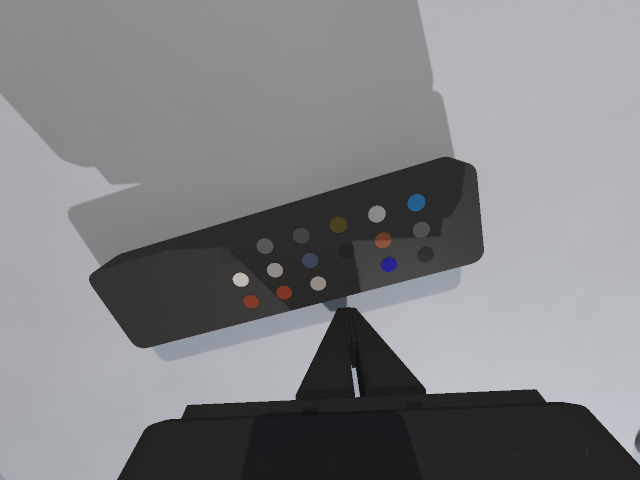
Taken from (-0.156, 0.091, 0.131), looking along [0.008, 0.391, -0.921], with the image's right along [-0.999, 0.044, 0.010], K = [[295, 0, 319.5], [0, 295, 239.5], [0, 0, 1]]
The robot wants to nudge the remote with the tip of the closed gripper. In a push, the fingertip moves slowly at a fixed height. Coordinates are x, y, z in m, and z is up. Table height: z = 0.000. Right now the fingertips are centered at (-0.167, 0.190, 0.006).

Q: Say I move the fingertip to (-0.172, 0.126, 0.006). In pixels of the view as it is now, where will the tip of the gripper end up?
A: (357, 199)

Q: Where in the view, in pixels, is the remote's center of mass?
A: (285, 258)

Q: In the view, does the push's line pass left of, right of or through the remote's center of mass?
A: Right of it

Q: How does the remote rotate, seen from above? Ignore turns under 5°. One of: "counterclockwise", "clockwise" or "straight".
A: counterclockwise
